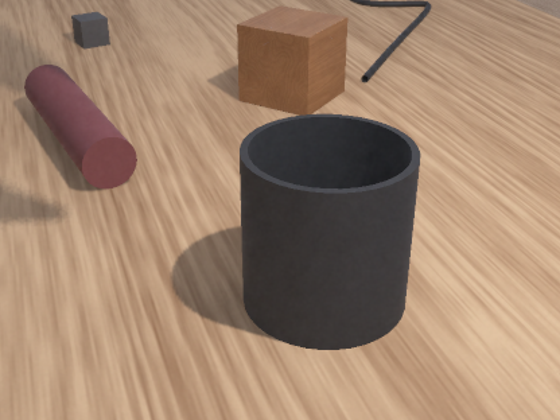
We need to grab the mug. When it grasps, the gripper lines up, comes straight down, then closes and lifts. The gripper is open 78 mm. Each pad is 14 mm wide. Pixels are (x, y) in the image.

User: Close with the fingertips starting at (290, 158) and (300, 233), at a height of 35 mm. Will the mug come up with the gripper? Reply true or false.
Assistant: true
